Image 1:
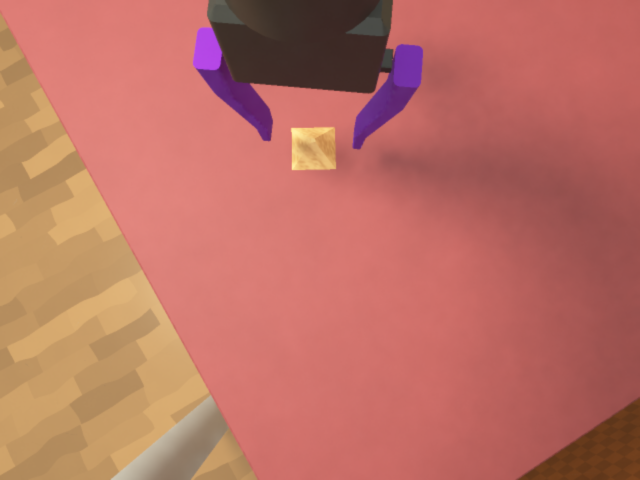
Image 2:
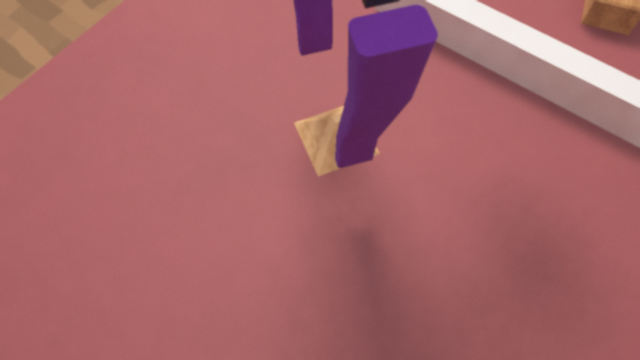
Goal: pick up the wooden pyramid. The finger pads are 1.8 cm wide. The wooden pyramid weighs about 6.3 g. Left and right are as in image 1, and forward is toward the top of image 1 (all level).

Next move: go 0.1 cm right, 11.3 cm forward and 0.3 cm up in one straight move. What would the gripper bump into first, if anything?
Nothing
